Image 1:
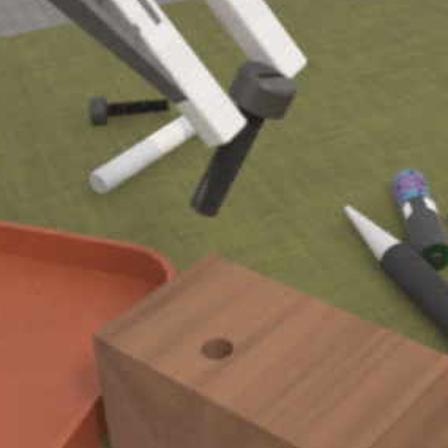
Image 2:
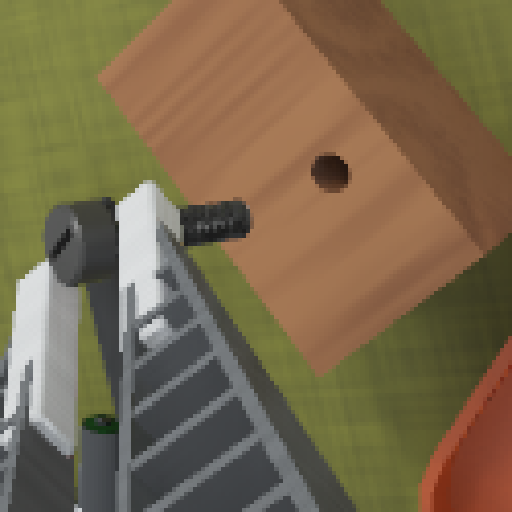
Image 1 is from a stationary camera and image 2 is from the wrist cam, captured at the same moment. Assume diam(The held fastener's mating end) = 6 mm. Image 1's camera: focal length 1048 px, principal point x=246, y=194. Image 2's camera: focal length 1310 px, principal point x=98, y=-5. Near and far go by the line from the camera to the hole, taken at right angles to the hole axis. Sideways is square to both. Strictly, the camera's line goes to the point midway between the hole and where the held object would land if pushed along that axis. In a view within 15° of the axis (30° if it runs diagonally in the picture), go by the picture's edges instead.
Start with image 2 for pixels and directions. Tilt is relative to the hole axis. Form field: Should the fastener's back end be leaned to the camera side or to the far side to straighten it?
The back end should be leaned 25° to the camera side.
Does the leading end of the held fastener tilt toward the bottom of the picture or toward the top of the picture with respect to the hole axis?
Down
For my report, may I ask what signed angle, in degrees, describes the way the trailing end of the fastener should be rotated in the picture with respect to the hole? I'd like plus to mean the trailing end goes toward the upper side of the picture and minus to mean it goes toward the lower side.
-15°
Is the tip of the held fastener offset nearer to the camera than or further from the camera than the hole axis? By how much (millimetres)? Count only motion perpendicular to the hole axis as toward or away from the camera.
0.0 mm
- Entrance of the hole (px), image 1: x=217, y=348
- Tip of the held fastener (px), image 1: x=203, y=208
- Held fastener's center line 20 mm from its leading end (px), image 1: x=246, y=122
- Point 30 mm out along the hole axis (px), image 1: x=205, y=229
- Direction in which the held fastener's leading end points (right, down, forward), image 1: [-0.42, 0.80, 0.42]
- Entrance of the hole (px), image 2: x=330, y=173
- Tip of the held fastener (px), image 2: x=241, y=218
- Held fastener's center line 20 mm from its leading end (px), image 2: x=124, y=235
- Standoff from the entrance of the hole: 34.7 mm
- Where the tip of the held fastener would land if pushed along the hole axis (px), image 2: x=330, y=173
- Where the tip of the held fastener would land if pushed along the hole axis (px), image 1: x=217, y=348
